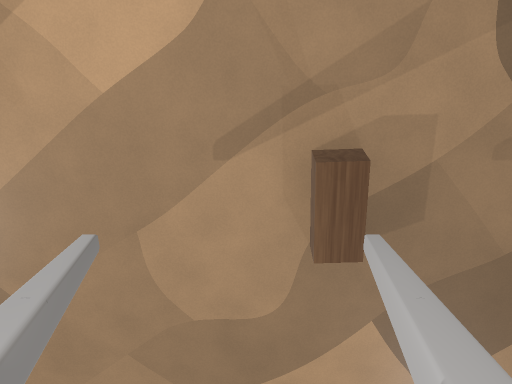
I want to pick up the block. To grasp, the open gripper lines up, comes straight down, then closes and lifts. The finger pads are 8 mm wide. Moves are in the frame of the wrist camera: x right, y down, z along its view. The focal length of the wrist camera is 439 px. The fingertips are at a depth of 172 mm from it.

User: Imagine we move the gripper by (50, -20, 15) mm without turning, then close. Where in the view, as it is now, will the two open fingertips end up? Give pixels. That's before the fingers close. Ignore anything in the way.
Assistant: (227, 189) and (471, 189)

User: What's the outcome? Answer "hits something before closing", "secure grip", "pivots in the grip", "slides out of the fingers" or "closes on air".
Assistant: secure grip
